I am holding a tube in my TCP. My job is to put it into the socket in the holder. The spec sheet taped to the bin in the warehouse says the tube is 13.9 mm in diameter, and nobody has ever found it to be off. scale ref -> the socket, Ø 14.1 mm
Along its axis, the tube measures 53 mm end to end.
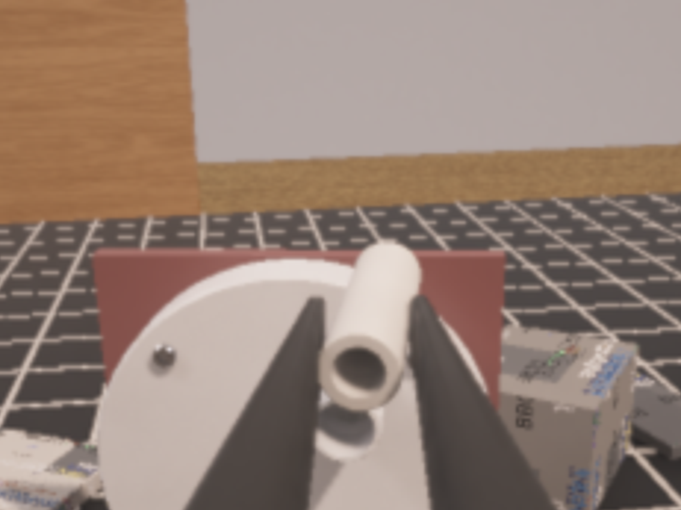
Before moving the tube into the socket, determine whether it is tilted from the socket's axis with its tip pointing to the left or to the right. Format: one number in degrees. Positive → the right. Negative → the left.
3

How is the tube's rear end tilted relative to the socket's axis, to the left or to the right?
left

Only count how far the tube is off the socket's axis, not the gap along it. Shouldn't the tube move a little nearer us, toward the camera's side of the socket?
No

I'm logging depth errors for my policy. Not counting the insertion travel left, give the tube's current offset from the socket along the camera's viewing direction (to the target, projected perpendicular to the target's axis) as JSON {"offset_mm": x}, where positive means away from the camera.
{"offset_mm": -38.2}
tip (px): (387, 274)
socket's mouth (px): (344, 429)
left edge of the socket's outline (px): (313, 425)
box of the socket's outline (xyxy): [313, 401, 375, 457]
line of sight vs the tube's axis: 18°
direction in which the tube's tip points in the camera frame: [0.13, -0.34, 0.93]
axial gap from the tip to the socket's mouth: 1.6 mm
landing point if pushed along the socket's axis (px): (387, 272)
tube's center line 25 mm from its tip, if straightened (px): (383, 313)
